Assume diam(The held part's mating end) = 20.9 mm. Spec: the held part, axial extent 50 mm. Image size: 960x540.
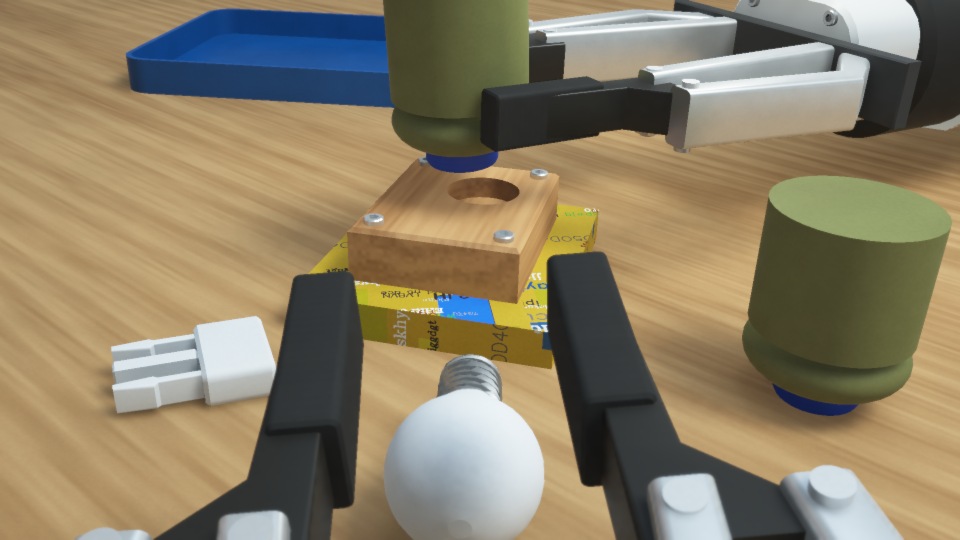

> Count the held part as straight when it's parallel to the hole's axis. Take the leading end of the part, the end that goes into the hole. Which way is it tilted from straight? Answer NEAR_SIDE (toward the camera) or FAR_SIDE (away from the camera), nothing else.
FAR_SIDE

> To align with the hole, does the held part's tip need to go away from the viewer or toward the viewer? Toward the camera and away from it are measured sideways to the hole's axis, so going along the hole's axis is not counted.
Away
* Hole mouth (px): (483, 190)
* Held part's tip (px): (462, 159)
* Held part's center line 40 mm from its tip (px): (456, 19)
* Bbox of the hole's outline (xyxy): [447, 177, 519, 204]
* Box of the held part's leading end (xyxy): [428, 146, 496, 172]
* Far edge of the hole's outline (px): (483, 177)
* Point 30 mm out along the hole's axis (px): (486, 91)
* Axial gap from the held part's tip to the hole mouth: 10.3 mm
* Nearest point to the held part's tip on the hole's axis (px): (484, 157)
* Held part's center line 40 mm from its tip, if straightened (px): (465, 18)
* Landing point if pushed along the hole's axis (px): (461, 192)
